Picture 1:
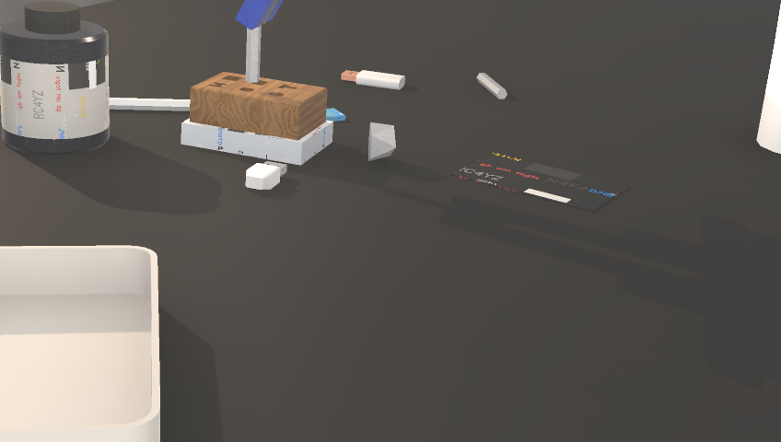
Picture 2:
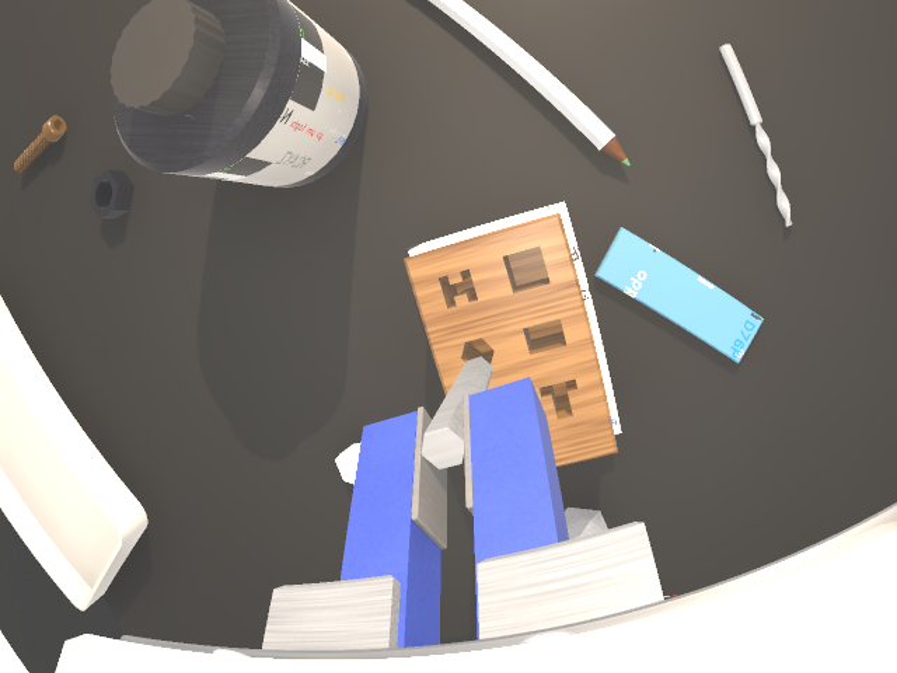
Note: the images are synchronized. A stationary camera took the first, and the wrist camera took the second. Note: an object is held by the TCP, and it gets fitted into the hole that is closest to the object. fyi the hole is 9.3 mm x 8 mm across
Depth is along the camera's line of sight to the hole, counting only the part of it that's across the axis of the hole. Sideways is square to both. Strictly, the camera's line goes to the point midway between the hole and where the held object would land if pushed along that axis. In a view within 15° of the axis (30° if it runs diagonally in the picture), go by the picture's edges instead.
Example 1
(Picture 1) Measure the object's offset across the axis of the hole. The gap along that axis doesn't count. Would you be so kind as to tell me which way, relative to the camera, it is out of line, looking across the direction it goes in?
Toward the camera
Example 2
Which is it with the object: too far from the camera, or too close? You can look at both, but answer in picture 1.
Too close to the camera, 1.3 mm.
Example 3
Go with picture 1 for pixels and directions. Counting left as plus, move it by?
2.9 mm
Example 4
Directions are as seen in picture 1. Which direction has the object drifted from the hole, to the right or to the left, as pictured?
It has drifted to the right.
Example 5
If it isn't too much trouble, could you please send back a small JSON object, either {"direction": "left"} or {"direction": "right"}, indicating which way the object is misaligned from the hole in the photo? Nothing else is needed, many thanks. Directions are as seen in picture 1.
{"direction": "right"}
